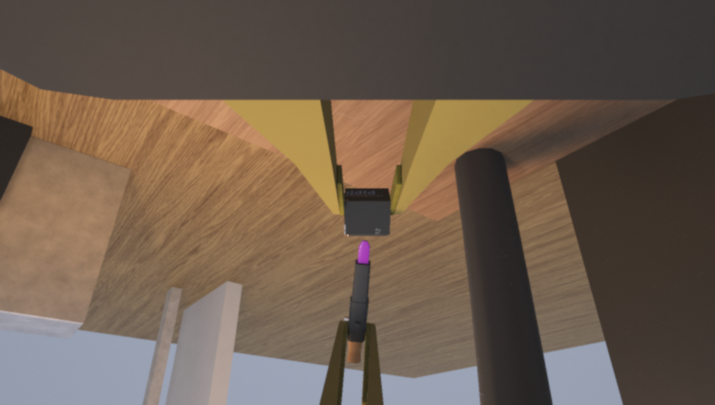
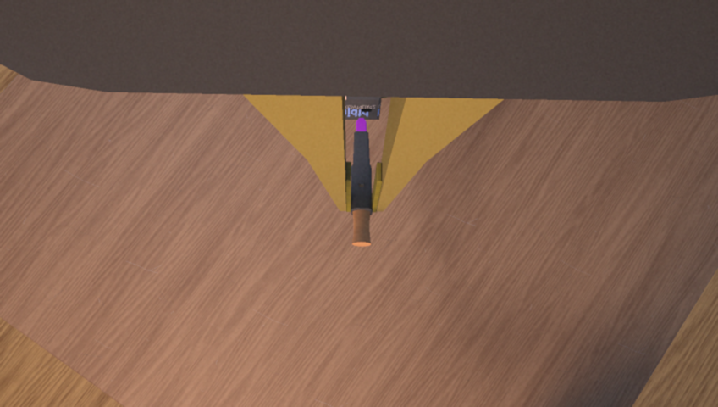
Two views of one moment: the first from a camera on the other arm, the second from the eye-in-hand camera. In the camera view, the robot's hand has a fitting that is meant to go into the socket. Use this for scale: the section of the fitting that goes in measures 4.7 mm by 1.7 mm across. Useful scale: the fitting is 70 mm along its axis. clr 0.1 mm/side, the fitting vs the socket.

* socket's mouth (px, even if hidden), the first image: (372,229)
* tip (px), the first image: (365,240)
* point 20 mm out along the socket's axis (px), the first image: (371,270)
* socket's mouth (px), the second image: (366,110)
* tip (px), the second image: (361,118)
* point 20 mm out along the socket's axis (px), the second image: (370,137)
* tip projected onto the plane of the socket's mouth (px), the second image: (360,111)
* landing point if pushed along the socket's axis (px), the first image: (365,229)
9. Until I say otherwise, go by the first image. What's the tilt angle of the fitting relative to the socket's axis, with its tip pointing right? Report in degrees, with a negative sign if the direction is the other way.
4
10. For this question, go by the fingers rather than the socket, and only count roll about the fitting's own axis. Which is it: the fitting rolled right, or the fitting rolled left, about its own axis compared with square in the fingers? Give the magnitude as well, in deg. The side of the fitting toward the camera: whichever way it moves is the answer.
Can't tell exactly from this view: somewhere between 16° left and 13° right. A closer look or another angle would help.
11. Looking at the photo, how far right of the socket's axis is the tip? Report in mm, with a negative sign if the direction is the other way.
-3
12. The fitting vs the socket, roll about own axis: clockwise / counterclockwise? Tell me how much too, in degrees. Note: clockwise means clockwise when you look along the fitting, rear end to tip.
Hard to tell from this view: somewhere between 18° clockwise and 12° counterclockwise. I'd look again from closer, or from another side.
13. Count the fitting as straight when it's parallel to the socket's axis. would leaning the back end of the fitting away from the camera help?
no
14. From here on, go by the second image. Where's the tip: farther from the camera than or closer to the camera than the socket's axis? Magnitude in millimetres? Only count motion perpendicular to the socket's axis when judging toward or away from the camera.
0 mm
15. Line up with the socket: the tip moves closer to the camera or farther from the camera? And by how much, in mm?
0 mm
